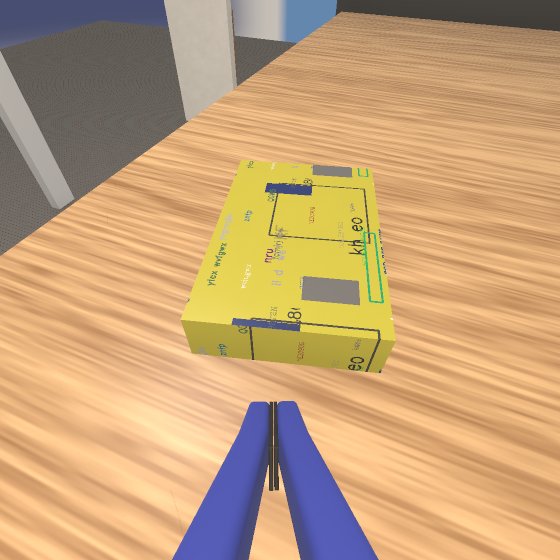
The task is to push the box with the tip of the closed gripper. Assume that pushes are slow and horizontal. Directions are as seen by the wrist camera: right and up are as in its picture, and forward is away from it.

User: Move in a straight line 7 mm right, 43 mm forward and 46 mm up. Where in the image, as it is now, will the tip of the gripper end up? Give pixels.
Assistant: (288, 286)

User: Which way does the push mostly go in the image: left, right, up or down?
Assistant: up

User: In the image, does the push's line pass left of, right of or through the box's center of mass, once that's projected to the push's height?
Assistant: Through it

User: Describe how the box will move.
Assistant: It slides along with almost no turn.
